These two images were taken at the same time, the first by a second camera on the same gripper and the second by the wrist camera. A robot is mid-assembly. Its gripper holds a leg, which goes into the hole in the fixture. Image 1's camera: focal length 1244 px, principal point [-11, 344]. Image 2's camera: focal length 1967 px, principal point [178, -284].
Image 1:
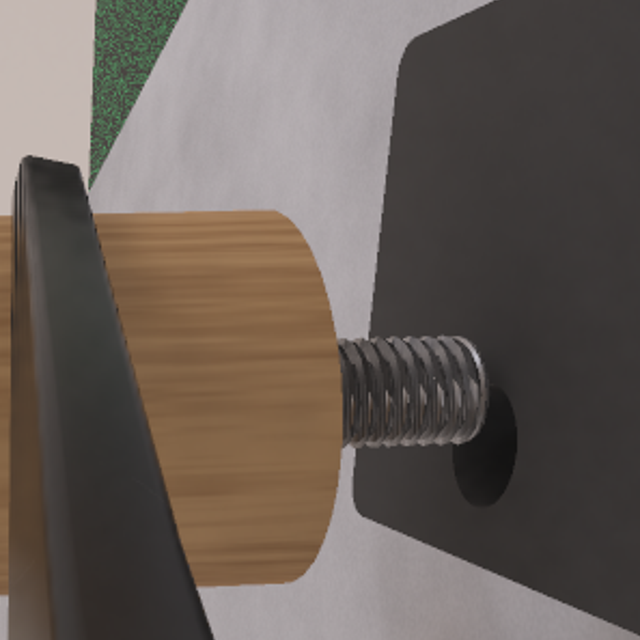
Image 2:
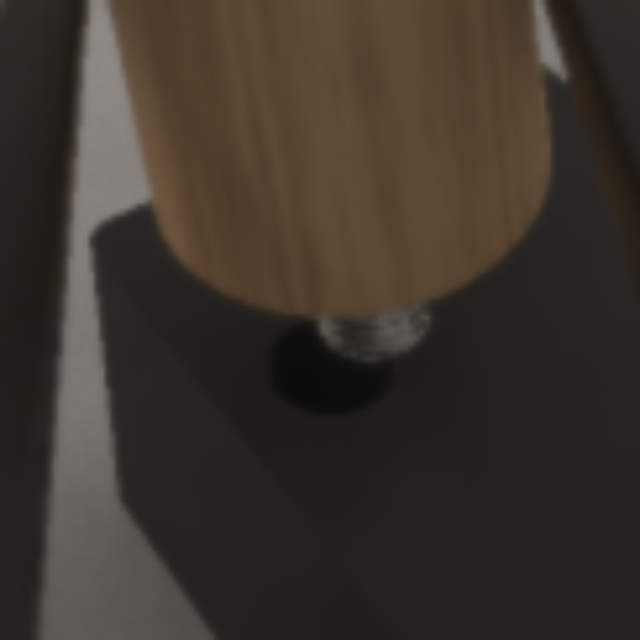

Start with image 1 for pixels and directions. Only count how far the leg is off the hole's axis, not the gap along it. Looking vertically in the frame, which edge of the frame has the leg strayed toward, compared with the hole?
The top edge
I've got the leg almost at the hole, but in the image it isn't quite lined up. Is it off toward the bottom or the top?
top
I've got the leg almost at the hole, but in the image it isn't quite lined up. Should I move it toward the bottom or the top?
bottom
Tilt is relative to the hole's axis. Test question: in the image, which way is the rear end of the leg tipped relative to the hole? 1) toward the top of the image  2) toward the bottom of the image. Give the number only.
2
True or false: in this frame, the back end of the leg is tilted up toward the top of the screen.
False
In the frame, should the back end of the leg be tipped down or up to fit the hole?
up
